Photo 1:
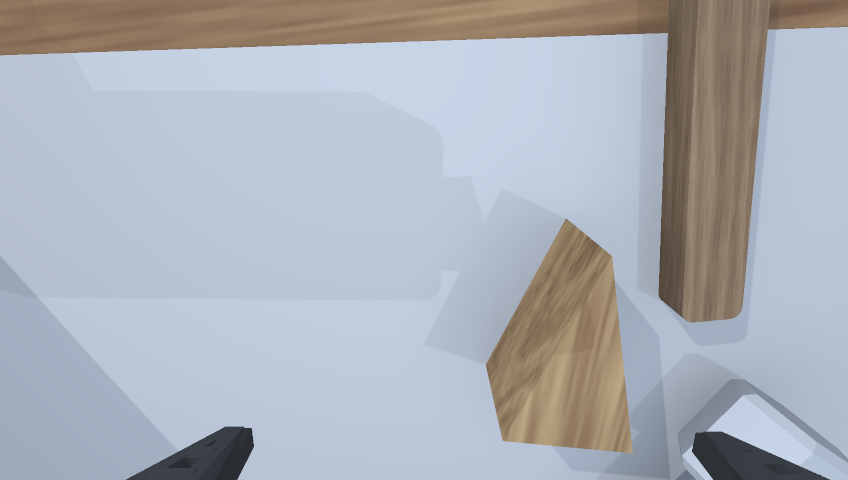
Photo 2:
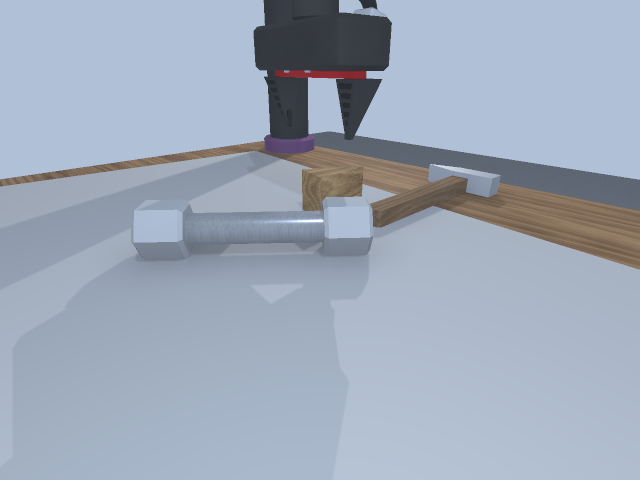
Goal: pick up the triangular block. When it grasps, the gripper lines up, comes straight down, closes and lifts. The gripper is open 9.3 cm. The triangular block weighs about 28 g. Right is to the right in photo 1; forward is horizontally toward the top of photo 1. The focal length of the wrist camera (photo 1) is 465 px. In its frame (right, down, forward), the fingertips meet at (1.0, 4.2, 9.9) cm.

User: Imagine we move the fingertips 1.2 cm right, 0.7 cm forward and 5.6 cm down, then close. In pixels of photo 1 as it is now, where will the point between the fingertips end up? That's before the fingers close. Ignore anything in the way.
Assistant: (493, 300)

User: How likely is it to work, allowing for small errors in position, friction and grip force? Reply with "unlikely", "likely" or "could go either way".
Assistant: likely

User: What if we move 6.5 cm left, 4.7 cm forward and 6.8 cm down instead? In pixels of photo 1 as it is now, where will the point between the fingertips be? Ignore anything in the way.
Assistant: (258, 172)

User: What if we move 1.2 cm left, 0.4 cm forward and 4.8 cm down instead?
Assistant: (420, 321)

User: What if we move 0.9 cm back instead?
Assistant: (471, 474)

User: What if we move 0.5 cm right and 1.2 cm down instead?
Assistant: (489, 403)

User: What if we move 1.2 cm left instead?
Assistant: (415, 438)
